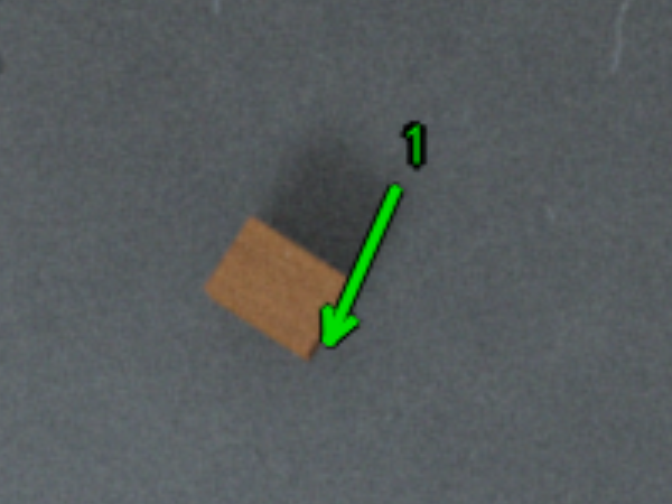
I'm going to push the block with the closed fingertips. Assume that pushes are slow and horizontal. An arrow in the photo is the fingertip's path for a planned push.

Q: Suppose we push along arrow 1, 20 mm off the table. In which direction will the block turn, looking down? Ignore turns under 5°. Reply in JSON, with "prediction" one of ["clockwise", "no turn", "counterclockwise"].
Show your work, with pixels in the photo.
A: The push goes from (395, 189) to (329, 340).
In the photo, it goes mostly down.
The center of mass is at (281, 290).
The push's line passes right of the center of mass.
Pushing down, right of the center of mass, turns it clockwise.
Answer: {"prediction": "clockwise"}
